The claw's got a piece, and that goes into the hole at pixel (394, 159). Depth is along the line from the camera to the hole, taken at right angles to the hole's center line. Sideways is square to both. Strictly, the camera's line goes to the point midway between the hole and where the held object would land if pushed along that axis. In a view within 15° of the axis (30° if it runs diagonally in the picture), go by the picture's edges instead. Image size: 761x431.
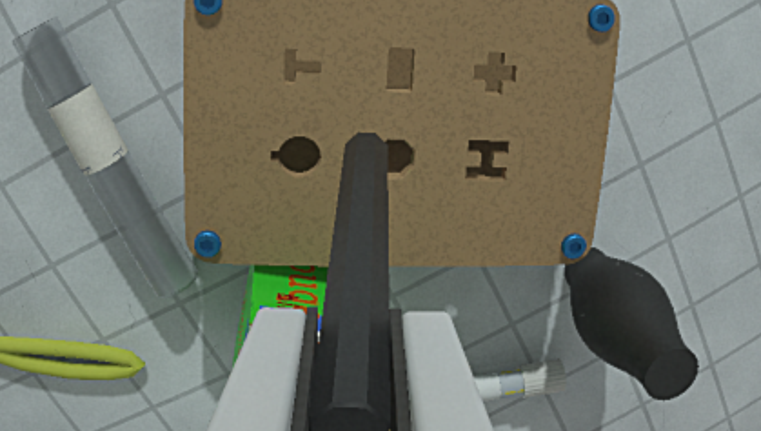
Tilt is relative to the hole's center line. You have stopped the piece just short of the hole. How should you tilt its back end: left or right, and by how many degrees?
Right, 7°
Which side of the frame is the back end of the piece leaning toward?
Left
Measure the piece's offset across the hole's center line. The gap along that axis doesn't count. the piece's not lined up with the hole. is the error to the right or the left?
to the left
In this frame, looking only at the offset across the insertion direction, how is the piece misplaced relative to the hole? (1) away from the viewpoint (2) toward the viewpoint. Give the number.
2
